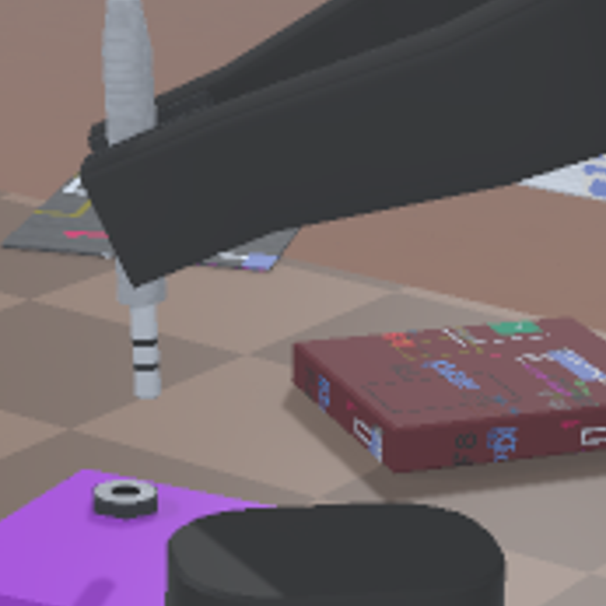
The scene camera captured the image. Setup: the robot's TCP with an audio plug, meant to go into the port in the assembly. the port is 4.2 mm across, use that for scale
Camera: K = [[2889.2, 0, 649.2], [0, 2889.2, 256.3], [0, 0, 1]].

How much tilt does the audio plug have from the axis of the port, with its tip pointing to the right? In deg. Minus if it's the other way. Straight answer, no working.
5
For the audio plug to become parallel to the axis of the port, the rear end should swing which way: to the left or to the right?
right
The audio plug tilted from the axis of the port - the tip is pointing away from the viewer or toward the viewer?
toward
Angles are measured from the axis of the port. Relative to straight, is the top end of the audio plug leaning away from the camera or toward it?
It leans 5 degrees away from the camera.
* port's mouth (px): [125, 491]
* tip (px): [148, 397]
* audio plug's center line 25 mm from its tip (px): [137, 221]
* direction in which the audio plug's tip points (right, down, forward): [0.02, 0.98, 0.21]
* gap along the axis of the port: 14 mm
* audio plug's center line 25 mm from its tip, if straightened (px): [152, 225]
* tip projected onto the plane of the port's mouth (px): [146, 491]
